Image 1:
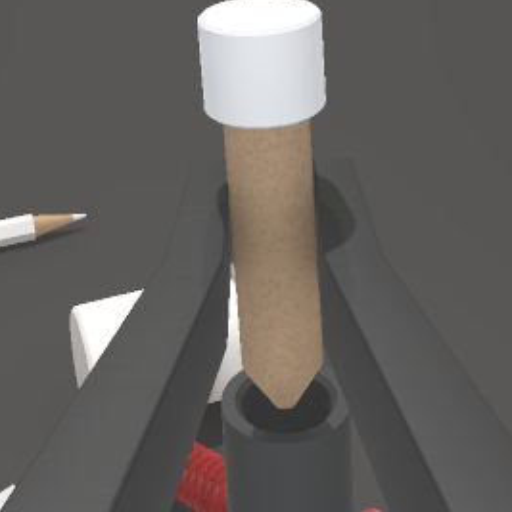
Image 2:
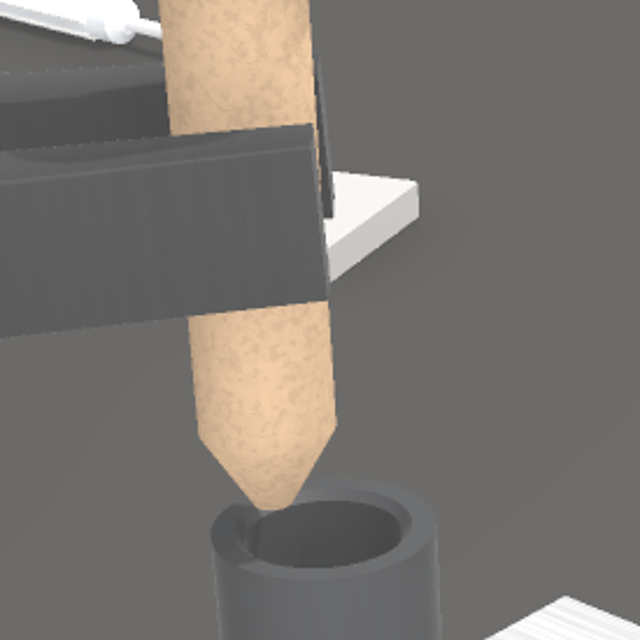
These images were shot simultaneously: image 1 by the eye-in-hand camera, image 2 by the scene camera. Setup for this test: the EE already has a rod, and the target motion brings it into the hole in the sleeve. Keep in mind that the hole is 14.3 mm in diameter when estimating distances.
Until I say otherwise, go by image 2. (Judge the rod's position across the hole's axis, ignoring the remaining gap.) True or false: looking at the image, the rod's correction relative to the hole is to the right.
True

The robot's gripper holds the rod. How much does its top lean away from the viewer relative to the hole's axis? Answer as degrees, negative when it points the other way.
1.1
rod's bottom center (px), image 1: (285, 401)
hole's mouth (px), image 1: (286, 398)
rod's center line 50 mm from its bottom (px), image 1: (264, 93)
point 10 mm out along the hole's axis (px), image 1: (283, 341)
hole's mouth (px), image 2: (323, 526)
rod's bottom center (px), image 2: (273, 502)
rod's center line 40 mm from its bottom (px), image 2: (238, 65)
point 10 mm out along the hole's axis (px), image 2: (316, 426)
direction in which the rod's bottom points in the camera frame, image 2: [0.06, 0.88, 0.47]
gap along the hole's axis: 2.6 mm
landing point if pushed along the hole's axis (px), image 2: (275, 528)
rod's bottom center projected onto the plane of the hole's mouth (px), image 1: (285, 416)

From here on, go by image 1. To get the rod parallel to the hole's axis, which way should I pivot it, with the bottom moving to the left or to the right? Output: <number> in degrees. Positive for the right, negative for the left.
-1.1

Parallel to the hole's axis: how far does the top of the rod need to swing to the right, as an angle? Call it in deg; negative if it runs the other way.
1.1
